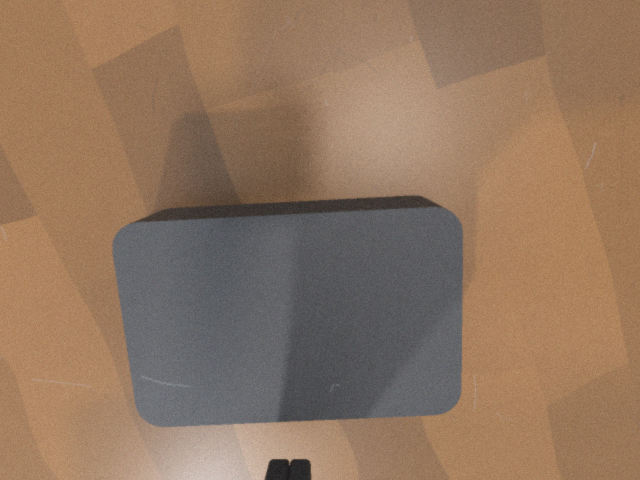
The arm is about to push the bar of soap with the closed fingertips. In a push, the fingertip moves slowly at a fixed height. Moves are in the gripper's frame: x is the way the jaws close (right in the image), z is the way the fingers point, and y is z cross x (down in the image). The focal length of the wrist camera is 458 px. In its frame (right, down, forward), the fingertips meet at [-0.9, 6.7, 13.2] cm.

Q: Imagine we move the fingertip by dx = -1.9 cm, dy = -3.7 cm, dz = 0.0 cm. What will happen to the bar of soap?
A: It slides, and turns clockwise by about 20° (seen from above).
